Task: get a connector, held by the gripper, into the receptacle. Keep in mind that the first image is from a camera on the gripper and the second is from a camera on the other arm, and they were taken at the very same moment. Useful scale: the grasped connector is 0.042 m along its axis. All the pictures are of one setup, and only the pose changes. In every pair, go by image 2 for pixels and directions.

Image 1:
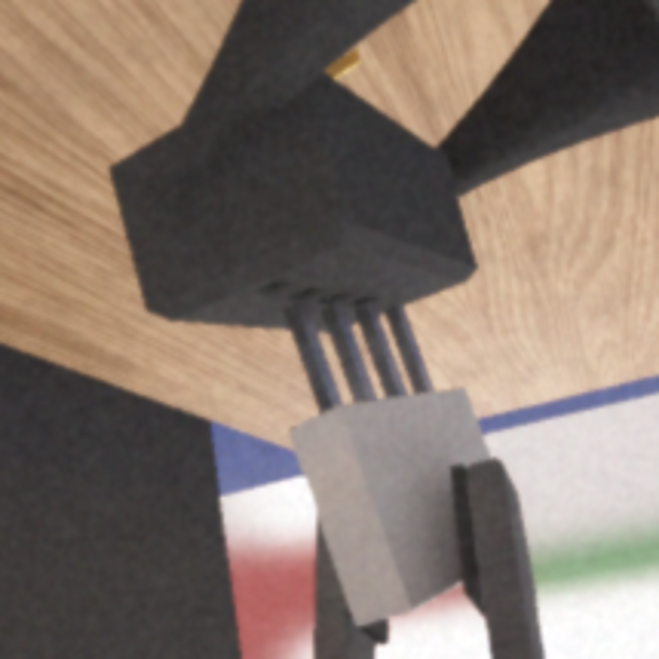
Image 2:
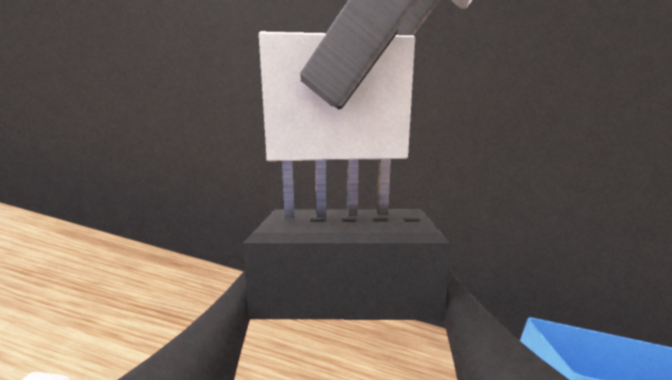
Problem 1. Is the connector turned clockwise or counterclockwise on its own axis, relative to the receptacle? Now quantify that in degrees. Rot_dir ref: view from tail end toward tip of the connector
counterclockwise, 9°
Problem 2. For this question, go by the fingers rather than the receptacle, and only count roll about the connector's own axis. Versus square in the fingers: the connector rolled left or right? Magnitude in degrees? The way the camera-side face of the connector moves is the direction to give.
right, 18°
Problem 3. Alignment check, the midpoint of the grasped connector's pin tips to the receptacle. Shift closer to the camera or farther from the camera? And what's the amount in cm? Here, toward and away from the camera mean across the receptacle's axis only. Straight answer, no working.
closer, 0.01 cm
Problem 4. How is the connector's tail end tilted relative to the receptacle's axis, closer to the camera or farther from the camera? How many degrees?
closer, 5°
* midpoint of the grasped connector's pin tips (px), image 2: (336, 215)

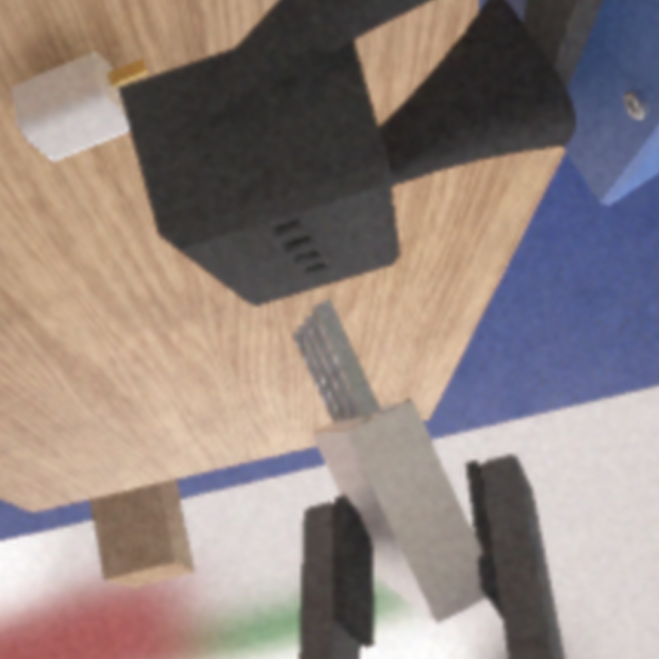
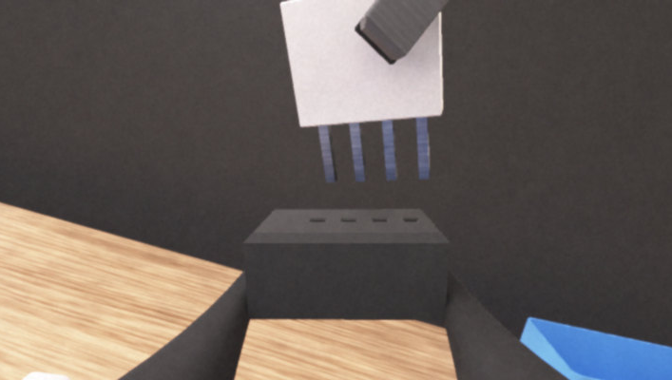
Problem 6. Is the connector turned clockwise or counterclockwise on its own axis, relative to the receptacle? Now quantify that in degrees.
clockwise, 15°
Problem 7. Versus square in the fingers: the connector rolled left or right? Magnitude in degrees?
left, 28°
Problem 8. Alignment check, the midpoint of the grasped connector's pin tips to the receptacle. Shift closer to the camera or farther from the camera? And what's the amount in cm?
closer, 0.17 cm
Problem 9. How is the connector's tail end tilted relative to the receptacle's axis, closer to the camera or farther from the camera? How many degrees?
closer, 9°
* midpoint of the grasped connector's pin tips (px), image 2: (376, 179)

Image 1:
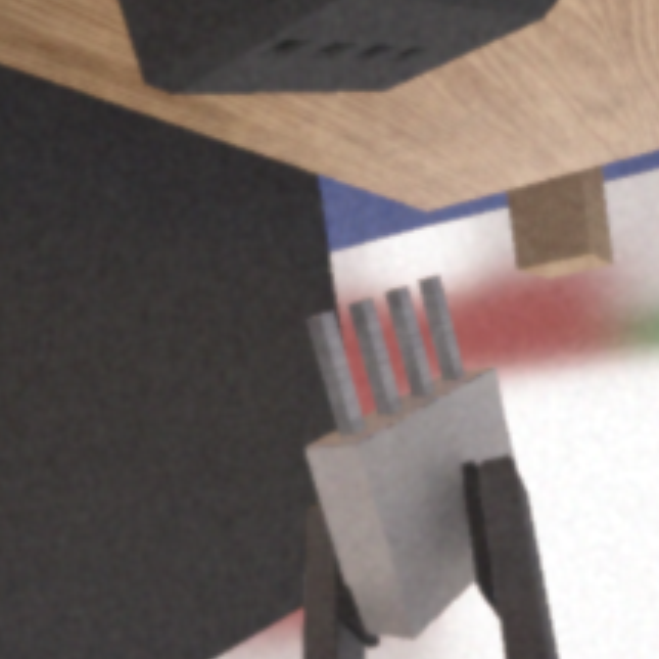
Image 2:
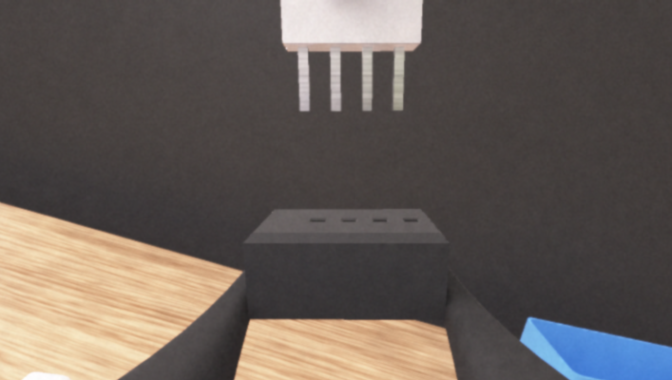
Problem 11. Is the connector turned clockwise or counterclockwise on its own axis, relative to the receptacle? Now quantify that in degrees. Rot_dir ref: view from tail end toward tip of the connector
counterclockwise, 3°
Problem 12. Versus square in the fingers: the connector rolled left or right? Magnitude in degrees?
right, 25°
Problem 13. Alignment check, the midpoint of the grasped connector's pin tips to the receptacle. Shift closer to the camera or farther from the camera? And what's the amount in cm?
closer, 0.77 cm
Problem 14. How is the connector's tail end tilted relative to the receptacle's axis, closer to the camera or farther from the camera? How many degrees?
0°
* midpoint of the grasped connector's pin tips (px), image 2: (351, 110)

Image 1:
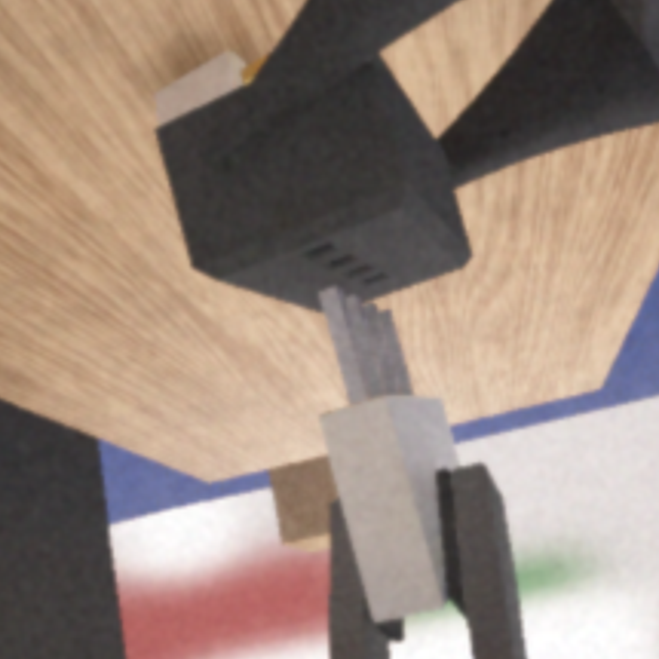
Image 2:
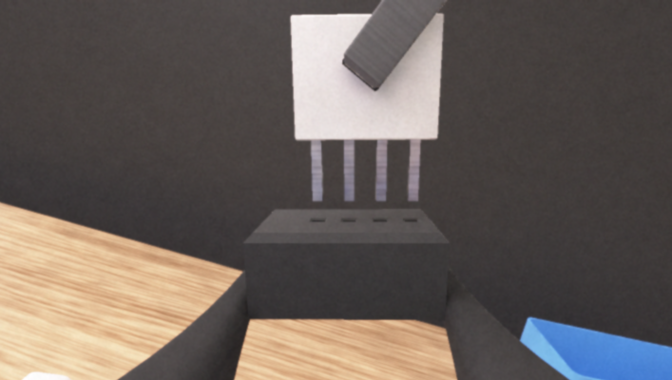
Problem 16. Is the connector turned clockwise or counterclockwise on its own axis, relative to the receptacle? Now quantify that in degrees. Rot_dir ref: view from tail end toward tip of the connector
0°
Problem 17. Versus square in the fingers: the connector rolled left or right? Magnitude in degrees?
0°
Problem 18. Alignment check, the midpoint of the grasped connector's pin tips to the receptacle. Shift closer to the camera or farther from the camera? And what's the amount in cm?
0.00 cm
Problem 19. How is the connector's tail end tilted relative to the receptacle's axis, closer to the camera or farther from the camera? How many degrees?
0°
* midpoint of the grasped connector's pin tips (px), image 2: (365, 199)

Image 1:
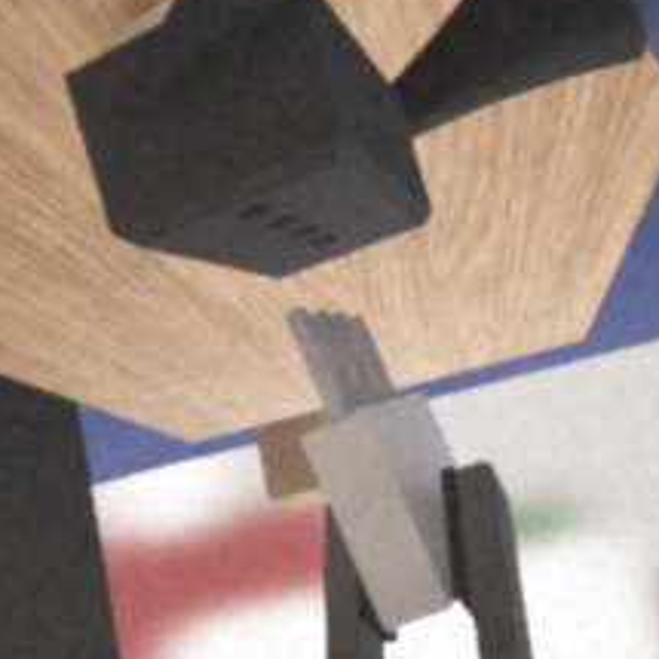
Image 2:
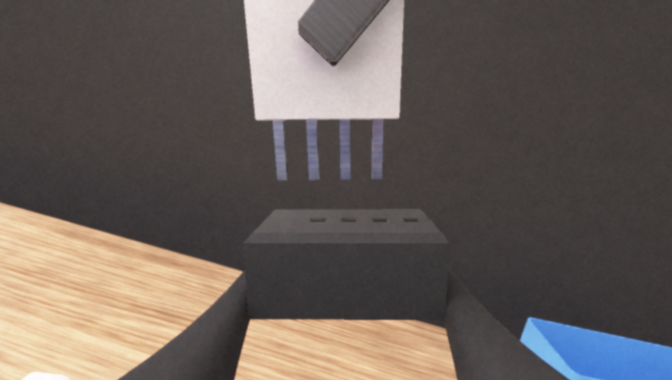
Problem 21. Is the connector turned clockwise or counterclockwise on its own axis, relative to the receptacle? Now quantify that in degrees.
counterclockwise, 1°
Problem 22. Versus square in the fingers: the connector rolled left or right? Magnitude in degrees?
right, 1°
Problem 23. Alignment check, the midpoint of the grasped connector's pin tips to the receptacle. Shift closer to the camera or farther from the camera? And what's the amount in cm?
closer, 0.18 cm
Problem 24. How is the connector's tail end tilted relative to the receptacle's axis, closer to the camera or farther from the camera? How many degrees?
closer, 8°
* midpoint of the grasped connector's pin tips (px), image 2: (329, 178)
